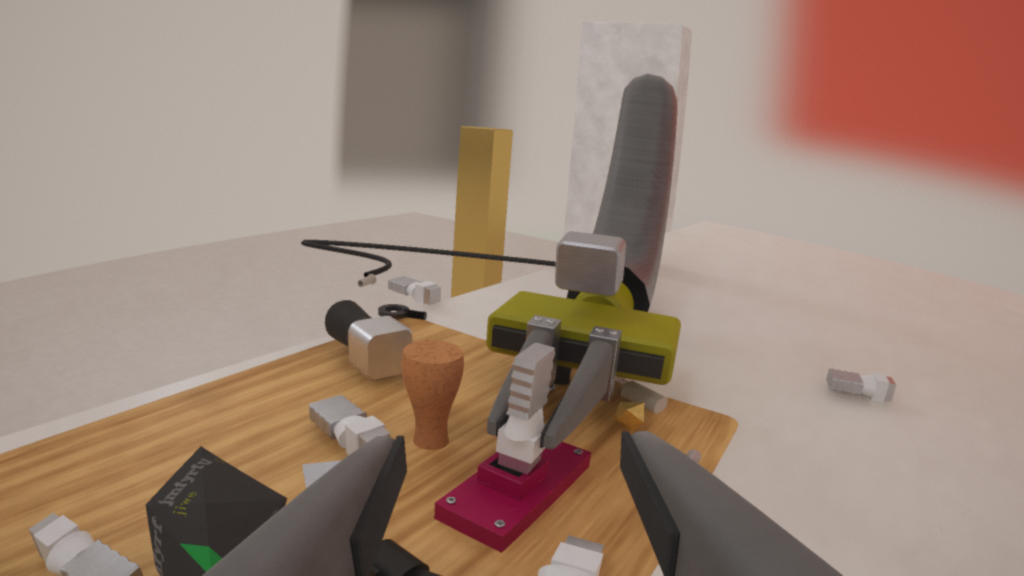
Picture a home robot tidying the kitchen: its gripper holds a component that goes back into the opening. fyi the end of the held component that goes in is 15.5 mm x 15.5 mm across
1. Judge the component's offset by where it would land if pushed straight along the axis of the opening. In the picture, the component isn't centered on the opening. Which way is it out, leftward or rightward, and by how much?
Rightward, 2.9 mm

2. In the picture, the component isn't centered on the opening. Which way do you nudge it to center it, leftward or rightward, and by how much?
Leftward, 2.9 mm

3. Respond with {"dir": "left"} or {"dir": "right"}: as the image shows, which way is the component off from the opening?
{"dir": "right"}

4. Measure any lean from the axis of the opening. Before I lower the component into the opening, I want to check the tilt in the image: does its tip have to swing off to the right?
Yes

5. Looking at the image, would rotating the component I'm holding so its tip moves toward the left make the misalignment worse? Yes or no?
Yes

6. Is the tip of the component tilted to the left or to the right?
The tip is tilted to the left.

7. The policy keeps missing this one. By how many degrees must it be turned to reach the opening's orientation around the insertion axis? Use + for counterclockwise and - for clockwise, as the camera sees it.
-7.0°

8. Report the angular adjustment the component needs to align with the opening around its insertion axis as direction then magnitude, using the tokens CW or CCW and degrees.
CW 7.0

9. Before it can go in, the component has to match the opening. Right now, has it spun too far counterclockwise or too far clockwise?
counterclockwise

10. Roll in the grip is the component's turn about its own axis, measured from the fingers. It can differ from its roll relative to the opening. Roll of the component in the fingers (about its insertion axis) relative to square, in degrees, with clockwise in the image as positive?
6.5°

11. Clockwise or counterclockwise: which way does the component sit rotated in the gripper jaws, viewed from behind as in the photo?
Clockwise

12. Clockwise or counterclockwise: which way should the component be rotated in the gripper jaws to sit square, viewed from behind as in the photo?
Counterclockwise

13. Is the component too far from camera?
No

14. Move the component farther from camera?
Yes

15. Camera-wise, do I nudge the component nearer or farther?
farther
